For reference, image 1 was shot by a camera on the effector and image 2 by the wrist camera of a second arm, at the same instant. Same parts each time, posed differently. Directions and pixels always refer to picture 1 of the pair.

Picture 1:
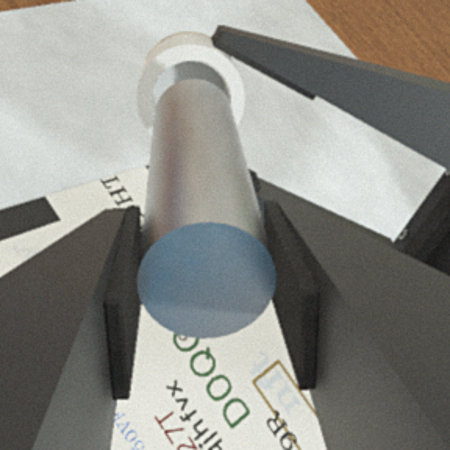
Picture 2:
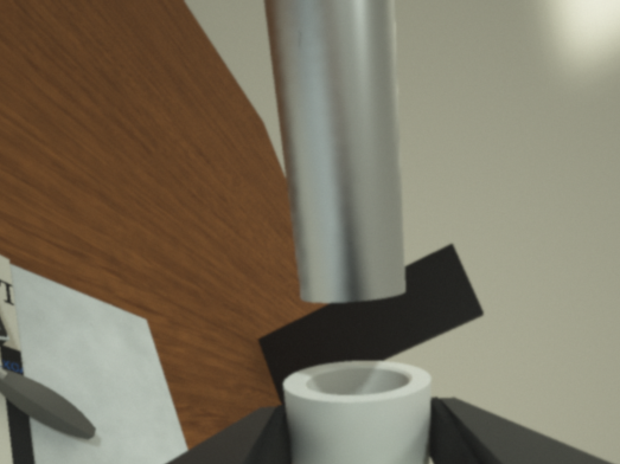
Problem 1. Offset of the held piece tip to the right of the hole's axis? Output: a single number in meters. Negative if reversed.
0.0004

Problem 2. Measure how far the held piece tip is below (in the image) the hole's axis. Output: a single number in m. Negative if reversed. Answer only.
0.0004

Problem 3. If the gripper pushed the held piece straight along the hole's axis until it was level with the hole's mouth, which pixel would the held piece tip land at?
(192, 101)

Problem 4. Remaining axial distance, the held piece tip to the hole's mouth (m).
0.0202 m

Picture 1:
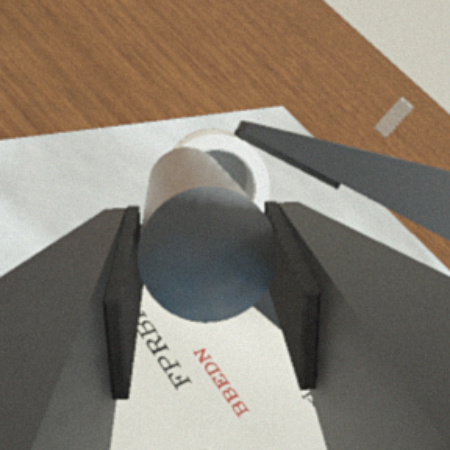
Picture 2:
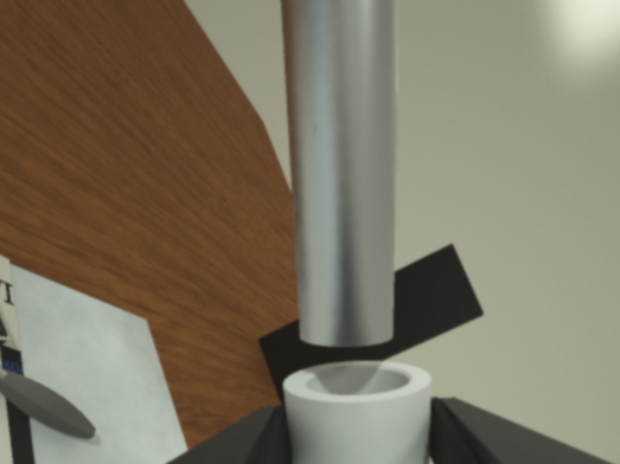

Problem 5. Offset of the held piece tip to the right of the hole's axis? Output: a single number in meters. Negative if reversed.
-0.0098

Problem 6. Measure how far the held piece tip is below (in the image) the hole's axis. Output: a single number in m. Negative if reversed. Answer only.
-0.0027

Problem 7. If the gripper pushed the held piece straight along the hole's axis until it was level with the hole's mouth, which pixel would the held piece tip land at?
(186, 181)

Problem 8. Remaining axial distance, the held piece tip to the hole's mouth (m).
0.0087 m
